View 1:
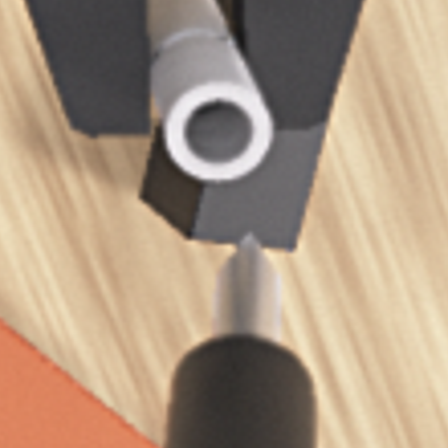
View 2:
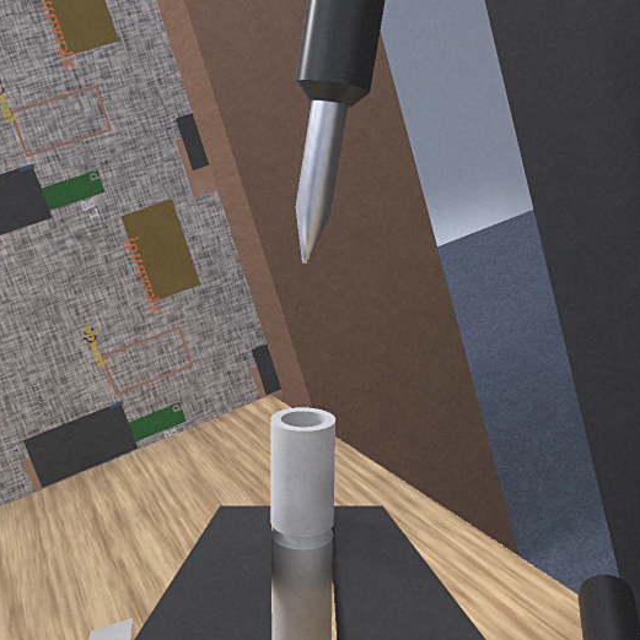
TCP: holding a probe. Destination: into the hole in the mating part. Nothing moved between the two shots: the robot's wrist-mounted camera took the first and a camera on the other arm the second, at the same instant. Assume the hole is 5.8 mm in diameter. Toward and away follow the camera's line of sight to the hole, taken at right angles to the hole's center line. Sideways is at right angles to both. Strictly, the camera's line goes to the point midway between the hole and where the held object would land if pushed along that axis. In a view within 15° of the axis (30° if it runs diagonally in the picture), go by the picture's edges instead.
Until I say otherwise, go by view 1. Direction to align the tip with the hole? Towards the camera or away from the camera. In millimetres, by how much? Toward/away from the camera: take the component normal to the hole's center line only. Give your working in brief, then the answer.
View 1: tip at [250, 238], hole at [218, 131]
View 2: tip at [304, 263], hole at [303, 418]
Let g be the gap along the axis, d the offset away from view 1's camera, and s the offset to the right in view 1
s ≈ -0.7 mm
In view 1 it looks 8.1 mm out along the axis: 0.33 g + 0.94 d + 0.01 s = 8.1
In view 2 it looks 19.5 mm out along the axis: 0.93 g + 0.33 d - 0.13 s = 19.5
Solving: g = 20.3 mm, d = 1.5 mm
=> towards, 1.5 mm

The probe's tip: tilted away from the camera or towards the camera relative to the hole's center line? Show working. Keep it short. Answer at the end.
Tip at [250, 238]
20 mm back along its center line: [243, 381]
If it were straight, that would be at [292, 350]
The difference has a component of 17.0 px away from the camera
At about 14.27 px/mm, that's 17.0 / 14.27 = 1.2 mm
Its back end leans asin(1.2 / 20) = 3° that way, so its tip points towards the camera
=> towards
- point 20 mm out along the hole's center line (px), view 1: [251, 216]
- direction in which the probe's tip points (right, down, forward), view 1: [0.24, -0.40, 0.89]
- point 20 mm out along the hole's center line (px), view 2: [304, 267]
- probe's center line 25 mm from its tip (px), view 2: [336, 59]
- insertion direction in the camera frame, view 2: [0.01, 0.96, 0.27]
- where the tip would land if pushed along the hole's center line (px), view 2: [303, 414]
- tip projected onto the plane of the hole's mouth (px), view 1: [216, 150]
